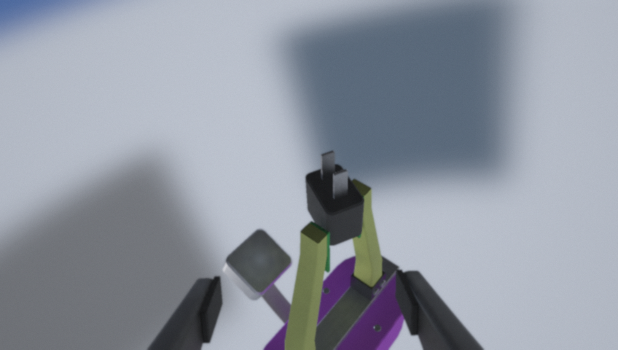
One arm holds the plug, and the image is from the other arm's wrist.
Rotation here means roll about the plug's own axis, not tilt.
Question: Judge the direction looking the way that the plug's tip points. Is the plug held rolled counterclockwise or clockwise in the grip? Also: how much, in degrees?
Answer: 26.2° counterclockwise

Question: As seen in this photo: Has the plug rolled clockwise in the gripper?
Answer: yes

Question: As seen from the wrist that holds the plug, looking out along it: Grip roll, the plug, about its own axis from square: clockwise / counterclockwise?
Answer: counterclockwise
